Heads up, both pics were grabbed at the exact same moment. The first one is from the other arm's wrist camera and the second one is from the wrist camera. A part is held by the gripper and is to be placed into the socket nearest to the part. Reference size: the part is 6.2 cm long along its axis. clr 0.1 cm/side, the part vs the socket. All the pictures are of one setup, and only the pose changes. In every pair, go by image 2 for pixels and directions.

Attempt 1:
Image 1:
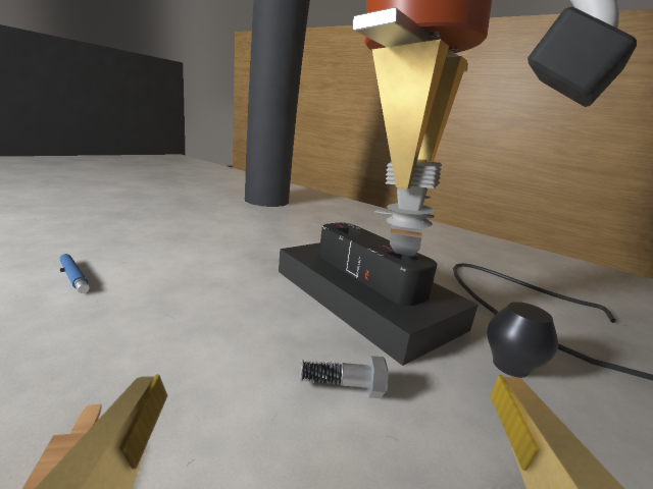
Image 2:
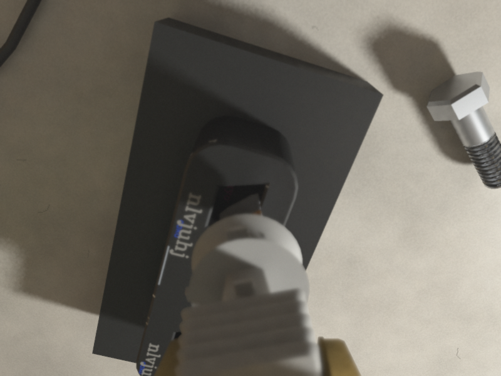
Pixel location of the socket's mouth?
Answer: [234, 213]

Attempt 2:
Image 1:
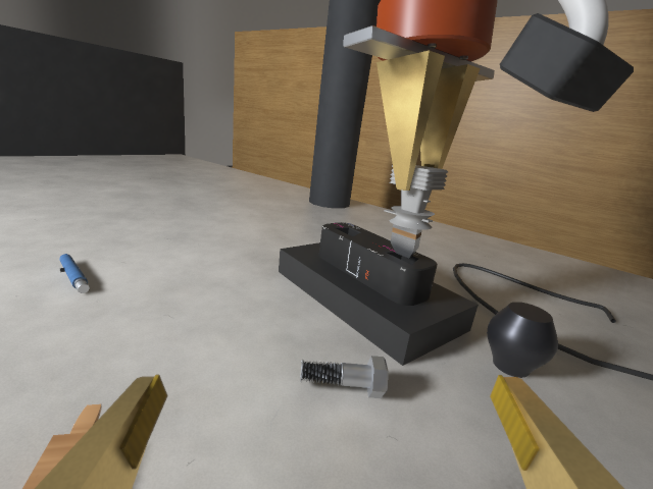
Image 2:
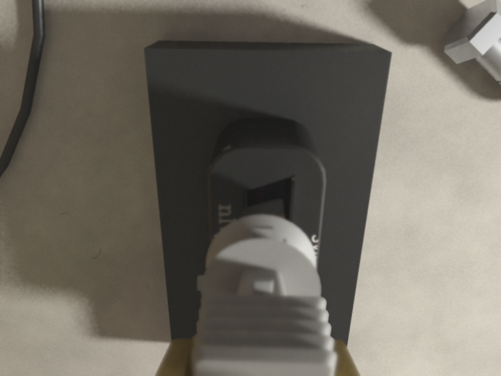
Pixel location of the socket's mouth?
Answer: [267, 214]

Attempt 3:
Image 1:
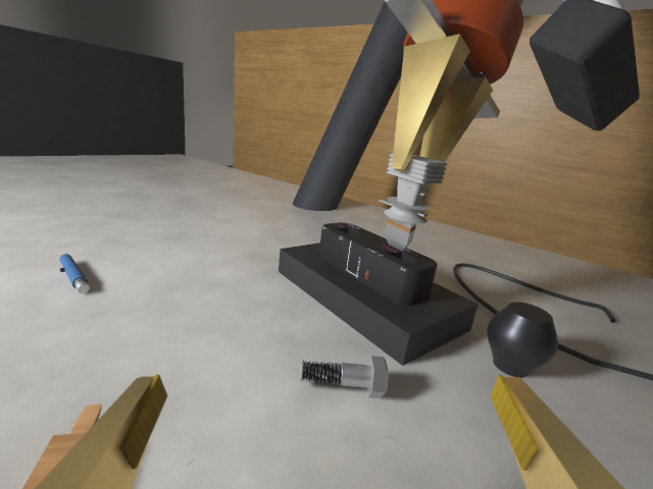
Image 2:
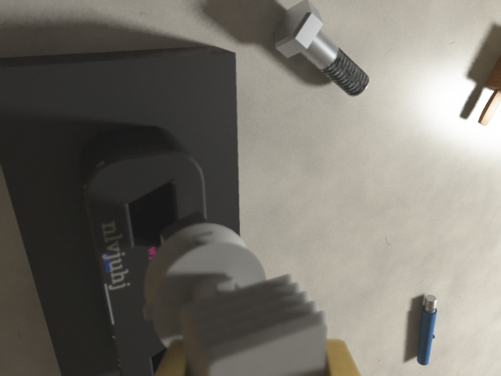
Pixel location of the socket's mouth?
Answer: [154, 221]

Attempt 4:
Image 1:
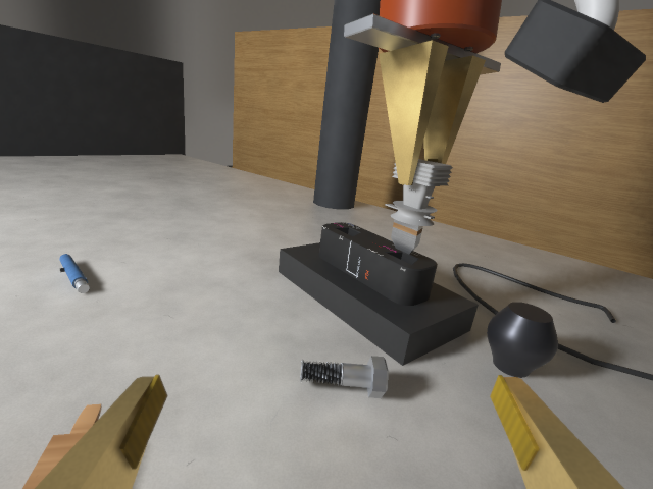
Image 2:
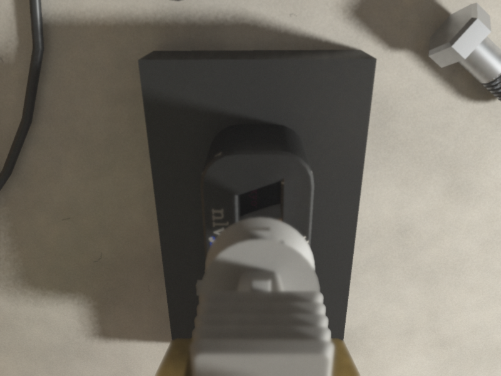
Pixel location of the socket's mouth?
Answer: [259, 216]

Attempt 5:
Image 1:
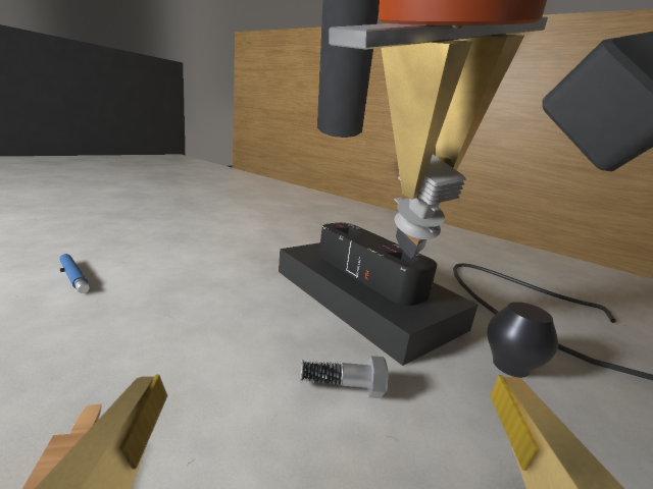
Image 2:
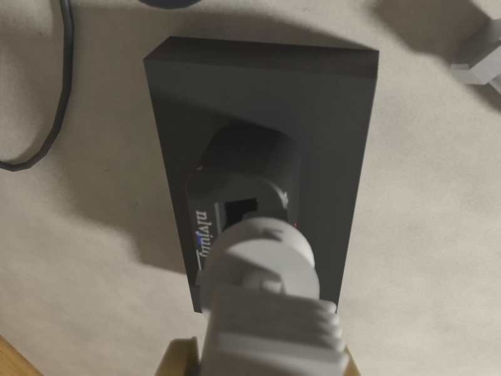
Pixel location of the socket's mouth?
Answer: [237, 223]
